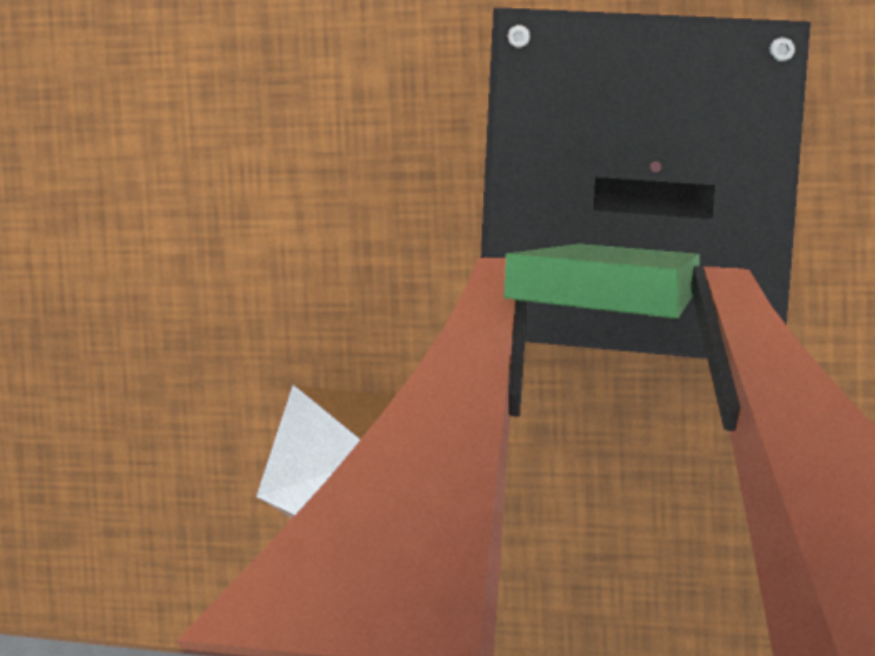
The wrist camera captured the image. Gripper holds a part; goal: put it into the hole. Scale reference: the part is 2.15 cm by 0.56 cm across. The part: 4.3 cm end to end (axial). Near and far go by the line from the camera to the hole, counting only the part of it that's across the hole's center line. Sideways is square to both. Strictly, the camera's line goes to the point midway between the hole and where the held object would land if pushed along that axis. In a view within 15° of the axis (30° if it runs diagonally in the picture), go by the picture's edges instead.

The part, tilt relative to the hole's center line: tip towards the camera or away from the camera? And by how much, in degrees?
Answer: Away, 19°

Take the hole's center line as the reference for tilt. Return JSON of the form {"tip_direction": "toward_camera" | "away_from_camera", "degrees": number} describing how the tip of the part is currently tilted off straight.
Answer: {"tip_direction": "away_from_camera", "degrees": 19}

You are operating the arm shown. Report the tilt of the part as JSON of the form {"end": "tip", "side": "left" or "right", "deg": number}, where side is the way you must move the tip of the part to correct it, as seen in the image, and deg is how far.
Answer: {"end": "tip", "side": "left", "deg": 7}

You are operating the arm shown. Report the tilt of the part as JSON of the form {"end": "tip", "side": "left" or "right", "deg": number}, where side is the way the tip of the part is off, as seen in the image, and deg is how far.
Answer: {"end": "tip", "side": "right", "deg": 7}

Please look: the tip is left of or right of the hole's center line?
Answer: Left

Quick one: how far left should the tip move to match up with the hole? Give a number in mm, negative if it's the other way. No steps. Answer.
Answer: -8

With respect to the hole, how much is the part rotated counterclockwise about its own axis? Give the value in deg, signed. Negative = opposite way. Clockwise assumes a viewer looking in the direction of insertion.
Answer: +2

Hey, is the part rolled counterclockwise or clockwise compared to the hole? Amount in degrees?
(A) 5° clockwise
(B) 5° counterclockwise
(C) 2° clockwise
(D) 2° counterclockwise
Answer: D

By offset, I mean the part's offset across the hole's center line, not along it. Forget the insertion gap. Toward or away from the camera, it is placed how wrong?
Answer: Too far away from the camera

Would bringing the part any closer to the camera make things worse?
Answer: No

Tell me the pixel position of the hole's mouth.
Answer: (653, 197)

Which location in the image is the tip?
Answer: (637, 264)

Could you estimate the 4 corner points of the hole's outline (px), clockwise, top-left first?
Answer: (595, 176), (715, 185), (712, 219), (592, 210)

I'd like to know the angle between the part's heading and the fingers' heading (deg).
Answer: 40°

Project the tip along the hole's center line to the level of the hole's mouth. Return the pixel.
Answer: (631, 250)

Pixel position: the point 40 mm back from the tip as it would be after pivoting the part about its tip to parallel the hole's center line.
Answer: (675, 367)
